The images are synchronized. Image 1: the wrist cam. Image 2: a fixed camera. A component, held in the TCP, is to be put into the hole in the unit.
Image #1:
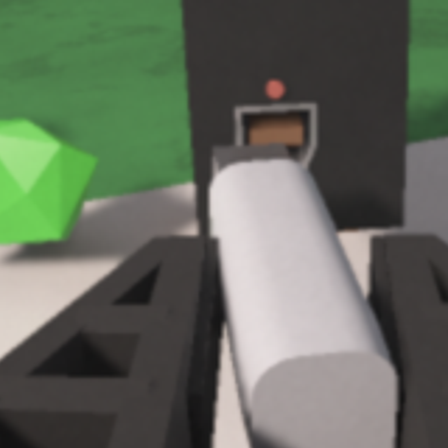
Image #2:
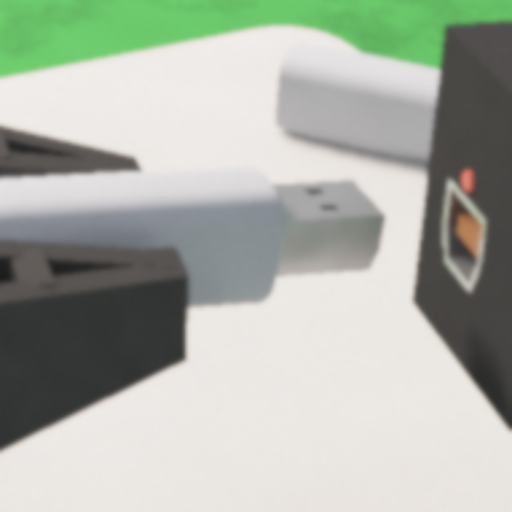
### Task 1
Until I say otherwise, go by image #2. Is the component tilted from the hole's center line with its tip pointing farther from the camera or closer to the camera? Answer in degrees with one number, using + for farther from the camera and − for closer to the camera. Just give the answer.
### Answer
6

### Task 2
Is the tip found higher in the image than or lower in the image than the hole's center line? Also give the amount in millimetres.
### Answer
2 mm higher

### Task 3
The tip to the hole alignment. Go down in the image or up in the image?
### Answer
down

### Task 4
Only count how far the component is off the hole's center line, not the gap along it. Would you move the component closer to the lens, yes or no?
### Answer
Yes

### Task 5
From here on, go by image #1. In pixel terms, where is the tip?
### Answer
(249, 174)

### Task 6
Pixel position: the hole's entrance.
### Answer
(276, 139)

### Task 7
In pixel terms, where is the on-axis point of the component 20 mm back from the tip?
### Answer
(273, 254)

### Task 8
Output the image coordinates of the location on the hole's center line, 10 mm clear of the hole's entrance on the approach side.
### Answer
(282, 175)

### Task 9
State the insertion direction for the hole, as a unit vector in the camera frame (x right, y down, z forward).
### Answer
[-0.07, -0.45, 0.89]

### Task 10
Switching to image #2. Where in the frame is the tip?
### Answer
(365, 227)

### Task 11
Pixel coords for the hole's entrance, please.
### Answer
(462, 238)

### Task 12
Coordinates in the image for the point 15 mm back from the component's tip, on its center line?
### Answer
(234, 235)

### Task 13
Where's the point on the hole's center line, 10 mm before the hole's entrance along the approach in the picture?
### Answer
(372, 245)

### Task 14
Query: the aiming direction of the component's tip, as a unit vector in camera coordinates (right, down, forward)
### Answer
[0.96, -0.04, 0.28]

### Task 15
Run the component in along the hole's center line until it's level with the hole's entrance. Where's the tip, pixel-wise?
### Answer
(449, 221)

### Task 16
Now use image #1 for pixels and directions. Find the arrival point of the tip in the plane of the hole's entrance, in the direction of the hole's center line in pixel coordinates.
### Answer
(246, 140)

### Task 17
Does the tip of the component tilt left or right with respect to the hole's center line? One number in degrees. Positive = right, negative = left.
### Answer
-5

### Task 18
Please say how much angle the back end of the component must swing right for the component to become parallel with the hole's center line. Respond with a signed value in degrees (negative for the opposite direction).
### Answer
-5
